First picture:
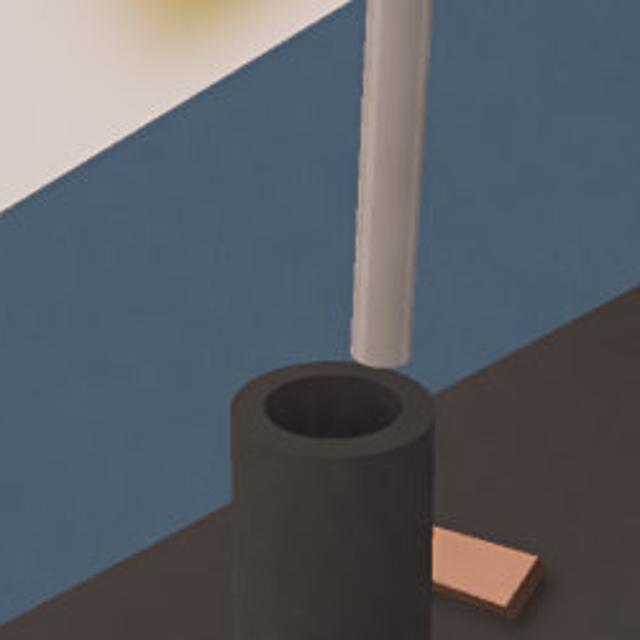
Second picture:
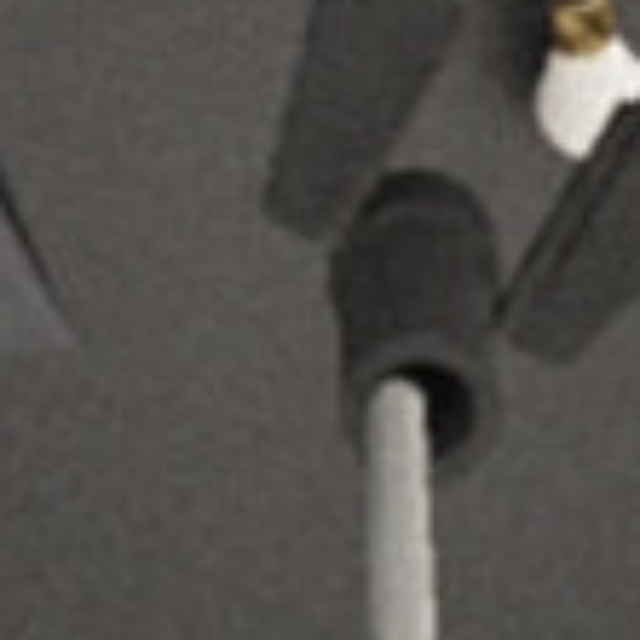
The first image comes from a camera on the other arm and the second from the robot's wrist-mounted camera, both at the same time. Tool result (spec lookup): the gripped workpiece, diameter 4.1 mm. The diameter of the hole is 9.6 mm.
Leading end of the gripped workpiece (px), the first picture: (381, 353)
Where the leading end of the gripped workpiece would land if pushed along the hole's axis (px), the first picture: (380, 413)
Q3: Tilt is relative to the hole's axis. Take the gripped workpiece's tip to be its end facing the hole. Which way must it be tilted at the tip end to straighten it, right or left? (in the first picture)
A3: right
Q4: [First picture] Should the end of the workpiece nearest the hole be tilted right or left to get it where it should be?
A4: right
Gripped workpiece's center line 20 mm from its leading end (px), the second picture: (398, 490)
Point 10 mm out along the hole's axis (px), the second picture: (424, 460)
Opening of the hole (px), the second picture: (422, 411)
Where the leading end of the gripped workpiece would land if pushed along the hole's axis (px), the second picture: (396, 383)
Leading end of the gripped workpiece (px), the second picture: (396, 404)
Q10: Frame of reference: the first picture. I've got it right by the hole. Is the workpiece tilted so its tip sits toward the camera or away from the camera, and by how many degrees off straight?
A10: Tip away from the camera, 3.3°
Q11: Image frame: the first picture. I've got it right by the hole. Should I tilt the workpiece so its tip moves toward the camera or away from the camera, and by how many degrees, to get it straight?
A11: Tip toward the camera, 3.3°
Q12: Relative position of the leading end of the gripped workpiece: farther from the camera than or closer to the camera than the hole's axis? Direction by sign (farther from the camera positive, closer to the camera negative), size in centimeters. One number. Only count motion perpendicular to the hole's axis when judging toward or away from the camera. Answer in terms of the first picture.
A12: -0.11
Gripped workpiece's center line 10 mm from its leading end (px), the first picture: (388, 214)
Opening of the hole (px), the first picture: (333, 405)
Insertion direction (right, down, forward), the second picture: [-0.03, -0.33, 0.94]
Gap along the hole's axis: 0.44 cm
